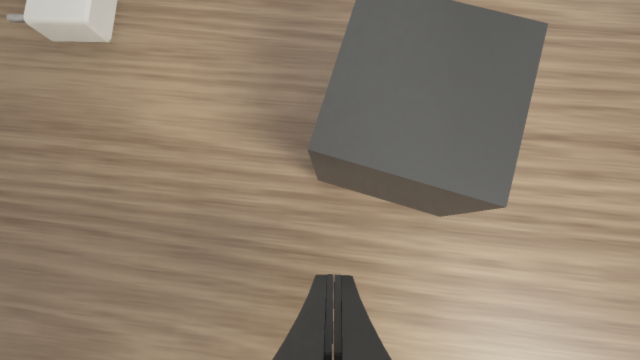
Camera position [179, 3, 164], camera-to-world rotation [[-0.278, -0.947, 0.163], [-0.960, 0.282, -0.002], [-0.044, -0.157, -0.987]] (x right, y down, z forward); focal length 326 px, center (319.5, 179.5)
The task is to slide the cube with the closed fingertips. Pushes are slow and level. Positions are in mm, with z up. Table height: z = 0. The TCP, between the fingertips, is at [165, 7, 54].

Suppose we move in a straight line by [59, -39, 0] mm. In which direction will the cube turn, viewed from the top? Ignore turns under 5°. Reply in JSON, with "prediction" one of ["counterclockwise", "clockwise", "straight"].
{"prediction": "clockwise"}

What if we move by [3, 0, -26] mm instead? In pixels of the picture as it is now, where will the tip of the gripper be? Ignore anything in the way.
[332, 264]

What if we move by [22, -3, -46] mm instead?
[327, 218]
